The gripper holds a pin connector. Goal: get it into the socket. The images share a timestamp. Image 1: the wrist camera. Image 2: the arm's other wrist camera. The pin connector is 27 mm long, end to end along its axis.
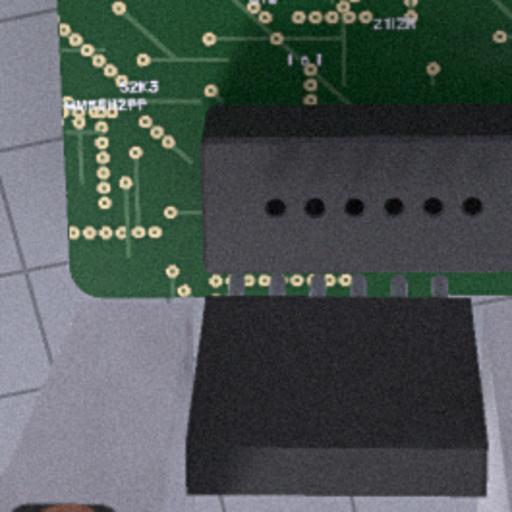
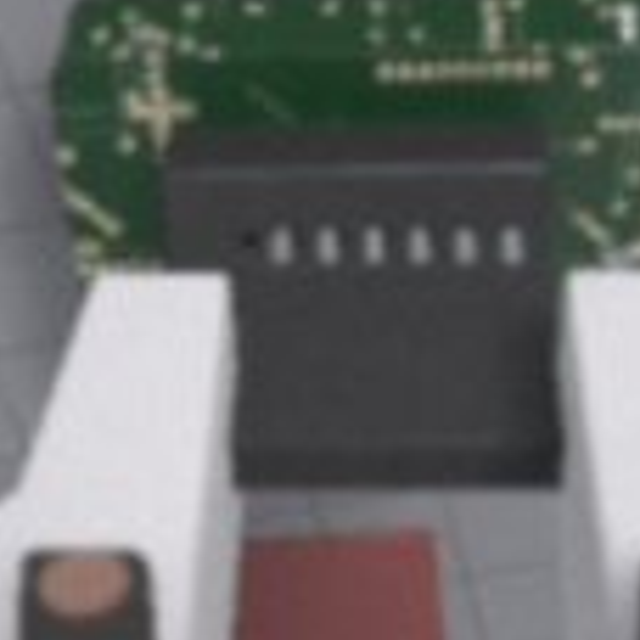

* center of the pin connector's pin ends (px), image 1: (338, 280)
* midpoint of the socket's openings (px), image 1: (374, 207)
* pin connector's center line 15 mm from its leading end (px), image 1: (337, 378)
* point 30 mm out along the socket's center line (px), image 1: (380, 401)
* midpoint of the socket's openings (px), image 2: (356, 241)
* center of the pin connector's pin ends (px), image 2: (395, 237)
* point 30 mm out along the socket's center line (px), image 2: (350, 487)
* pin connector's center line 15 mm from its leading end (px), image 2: (396, 356)
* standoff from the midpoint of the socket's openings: 5.7 mm
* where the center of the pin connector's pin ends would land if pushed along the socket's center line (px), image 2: (395, 197)
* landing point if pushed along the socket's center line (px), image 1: (338, 248)

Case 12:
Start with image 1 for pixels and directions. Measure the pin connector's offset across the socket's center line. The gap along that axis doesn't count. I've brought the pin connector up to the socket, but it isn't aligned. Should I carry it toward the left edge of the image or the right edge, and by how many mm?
The right edge, 3.2 mm

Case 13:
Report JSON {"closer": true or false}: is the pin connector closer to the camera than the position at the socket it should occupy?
{"closer": false}

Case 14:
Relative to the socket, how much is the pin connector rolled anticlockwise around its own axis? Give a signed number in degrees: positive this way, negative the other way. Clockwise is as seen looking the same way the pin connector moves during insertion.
-1

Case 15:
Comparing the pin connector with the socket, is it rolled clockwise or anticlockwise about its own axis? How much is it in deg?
1 degree clockwise
